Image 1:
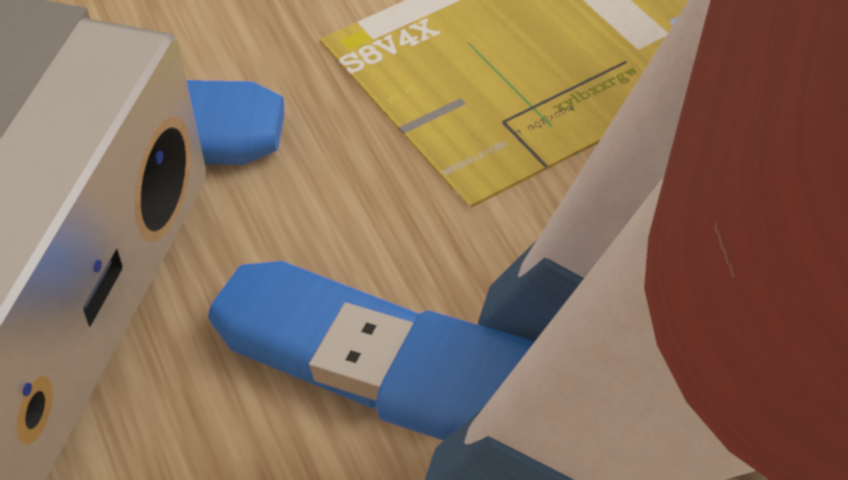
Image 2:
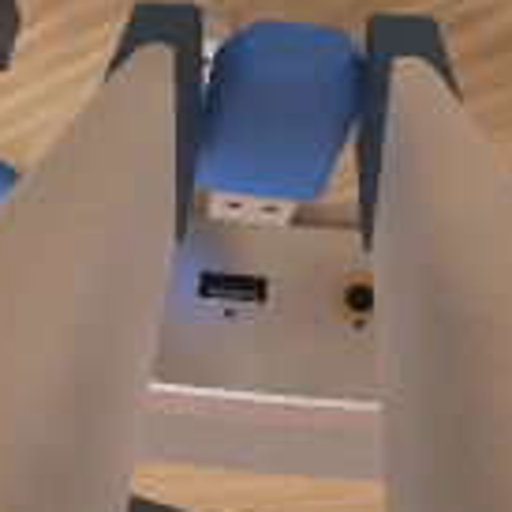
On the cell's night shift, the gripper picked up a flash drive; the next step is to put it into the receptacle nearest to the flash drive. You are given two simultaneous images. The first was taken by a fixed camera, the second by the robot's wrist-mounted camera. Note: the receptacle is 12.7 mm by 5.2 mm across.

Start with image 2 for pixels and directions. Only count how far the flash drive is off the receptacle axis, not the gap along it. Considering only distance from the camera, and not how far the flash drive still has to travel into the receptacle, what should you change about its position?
Move it farther from the camera
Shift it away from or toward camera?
Away
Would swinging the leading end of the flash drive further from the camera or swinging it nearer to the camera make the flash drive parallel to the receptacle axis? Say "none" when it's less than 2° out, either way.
Nearer
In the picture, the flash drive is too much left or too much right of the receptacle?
Too much right
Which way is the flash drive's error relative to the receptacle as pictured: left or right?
Right
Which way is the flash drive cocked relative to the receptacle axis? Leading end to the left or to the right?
Left
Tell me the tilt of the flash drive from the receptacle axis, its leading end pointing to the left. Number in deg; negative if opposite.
7
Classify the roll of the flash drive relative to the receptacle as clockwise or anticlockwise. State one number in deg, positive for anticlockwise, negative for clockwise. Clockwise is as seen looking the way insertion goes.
2
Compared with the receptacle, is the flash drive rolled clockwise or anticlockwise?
Anticlockwise
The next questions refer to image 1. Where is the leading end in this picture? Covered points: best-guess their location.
(328, 340)
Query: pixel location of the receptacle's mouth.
(103, 287)
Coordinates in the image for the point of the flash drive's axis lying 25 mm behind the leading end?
(484, 389)
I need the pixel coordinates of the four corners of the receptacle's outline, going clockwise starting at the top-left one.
(117, 246), (123, 267), (89, 329), (82, 308)
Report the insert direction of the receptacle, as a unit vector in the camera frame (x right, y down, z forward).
[-0.96, -0.20, 0.21]
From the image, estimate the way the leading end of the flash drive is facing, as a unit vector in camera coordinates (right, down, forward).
[-0.91, -0.25, 0.34]
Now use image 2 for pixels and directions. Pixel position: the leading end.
(248, 208)
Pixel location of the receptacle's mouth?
(233, 286)
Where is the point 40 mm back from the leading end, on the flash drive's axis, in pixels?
(293, 66)
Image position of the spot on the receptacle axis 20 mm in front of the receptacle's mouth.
(232, 238)
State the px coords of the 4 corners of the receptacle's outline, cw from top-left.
(201, 270), (268, 277), (265, 302), (197, 296)
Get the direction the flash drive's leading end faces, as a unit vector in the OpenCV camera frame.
[-0.12, 0.56, 0.82]
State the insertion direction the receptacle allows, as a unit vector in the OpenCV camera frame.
[0.00, 0.63, 0.78]
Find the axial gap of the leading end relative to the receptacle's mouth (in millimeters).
39.0 mm
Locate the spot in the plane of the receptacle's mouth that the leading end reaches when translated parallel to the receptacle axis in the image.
(248, 309)
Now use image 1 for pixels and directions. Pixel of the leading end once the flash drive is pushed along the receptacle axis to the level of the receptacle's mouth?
(89, 286)
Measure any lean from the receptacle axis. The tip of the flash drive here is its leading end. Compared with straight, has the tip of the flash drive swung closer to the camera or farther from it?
farther
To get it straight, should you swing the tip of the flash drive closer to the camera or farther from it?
closer
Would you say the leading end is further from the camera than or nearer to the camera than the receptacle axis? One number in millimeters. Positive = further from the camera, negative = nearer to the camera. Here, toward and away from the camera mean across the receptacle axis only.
-5.3
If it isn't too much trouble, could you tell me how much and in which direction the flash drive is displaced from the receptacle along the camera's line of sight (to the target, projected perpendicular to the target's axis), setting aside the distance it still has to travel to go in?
5.3 mm toward the camera
